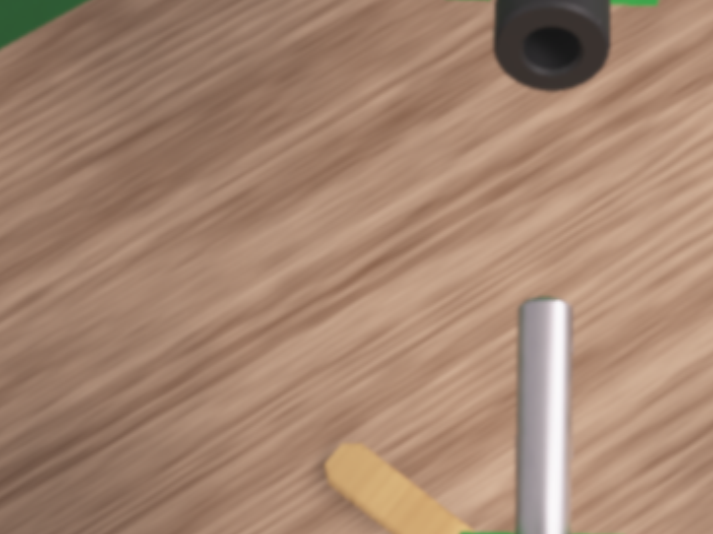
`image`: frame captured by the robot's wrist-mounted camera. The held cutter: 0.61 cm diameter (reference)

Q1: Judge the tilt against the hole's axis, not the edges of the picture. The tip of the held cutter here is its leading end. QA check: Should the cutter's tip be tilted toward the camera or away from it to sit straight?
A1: The tip should be tilted 11° away from the camera.
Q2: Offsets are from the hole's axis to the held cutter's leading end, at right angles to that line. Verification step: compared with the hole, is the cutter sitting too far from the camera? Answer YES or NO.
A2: YES
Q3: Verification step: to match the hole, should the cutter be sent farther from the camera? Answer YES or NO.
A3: NO
